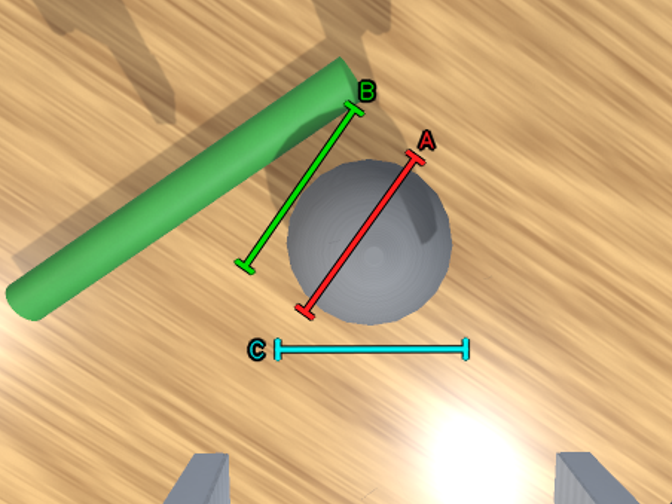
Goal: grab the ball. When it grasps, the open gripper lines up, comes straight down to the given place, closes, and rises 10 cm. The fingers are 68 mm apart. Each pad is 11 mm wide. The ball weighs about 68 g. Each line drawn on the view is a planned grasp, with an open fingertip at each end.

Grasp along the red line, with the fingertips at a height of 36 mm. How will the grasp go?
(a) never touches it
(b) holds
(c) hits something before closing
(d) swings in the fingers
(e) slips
b
